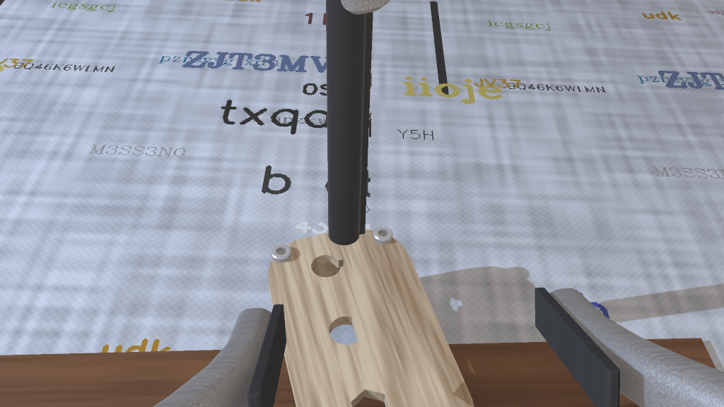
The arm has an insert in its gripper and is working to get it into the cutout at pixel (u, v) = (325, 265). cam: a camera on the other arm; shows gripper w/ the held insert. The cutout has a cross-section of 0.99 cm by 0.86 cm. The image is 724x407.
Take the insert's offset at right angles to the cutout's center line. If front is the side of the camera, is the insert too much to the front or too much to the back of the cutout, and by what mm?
Too much to the front, 8.8 mm.
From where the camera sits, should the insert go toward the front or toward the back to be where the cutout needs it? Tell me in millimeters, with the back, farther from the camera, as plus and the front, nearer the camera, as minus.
+8.8 mm
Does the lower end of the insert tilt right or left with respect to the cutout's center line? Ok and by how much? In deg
right, 1 deg
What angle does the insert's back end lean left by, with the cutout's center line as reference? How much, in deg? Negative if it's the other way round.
1
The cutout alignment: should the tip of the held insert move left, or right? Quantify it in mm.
left, 4.8 mm
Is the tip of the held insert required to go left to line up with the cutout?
yes
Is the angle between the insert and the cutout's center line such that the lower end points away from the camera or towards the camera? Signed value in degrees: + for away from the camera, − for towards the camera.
-2
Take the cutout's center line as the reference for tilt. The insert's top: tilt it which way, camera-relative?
Toward the camera.
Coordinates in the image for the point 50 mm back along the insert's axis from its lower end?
[345, 64]
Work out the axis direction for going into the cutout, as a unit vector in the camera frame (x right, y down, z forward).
[-0.04, 0.73, 0.68]
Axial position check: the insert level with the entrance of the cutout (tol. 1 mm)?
no
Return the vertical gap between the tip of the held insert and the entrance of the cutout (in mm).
22.4 mm
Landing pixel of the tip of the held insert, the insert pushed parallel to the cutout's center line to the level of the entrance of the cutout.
[342, 289]
